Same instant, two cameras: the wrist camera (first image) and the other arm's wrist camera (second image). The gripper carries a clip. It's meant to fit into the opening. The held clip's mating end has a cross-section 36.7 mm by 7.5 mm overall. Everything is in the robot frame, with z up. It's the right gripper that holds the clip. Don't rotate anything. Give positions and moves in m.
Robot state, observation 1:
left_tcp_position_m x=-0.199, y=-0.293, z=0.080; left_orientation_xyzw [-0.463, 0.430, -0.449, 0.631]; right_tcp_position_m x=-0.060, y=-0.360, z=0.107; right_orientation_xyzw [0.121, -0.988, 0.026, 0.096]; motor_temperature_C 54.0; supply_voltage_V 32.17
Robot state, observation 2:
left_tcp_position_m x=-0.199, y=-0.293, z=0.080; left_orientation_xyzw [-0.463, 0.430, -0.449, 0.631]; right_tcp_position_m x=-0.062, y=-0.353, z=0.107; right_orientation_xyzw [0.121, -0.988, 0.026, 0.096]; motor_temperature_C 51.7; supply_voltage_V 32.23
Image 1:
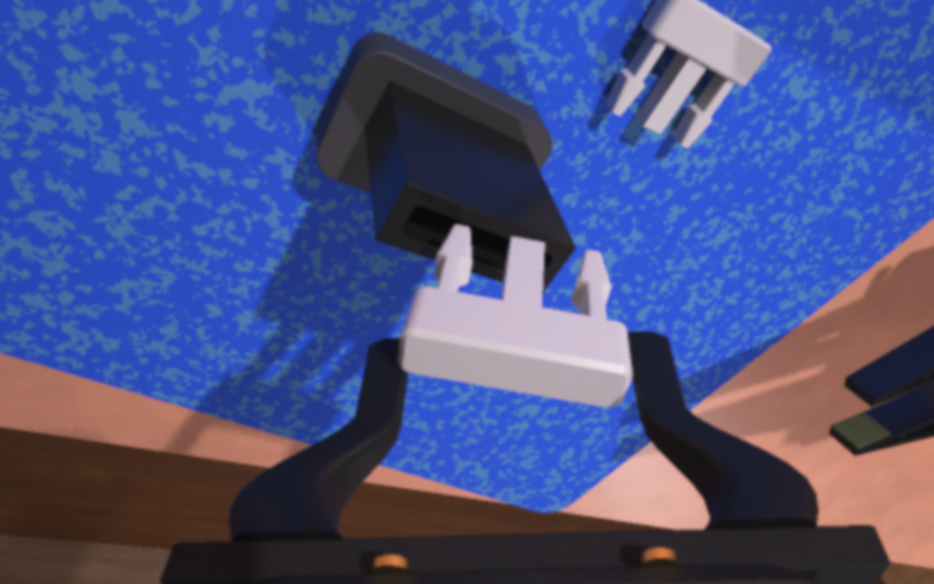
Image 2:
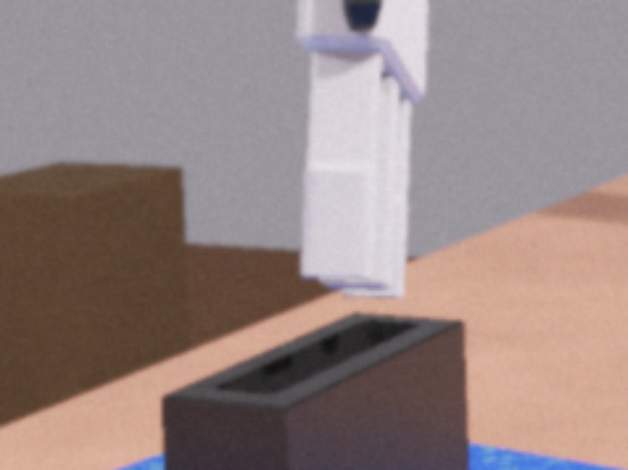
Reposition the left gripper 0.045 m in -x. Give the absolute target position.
x=-0.244, y=-0.293, z=0.080
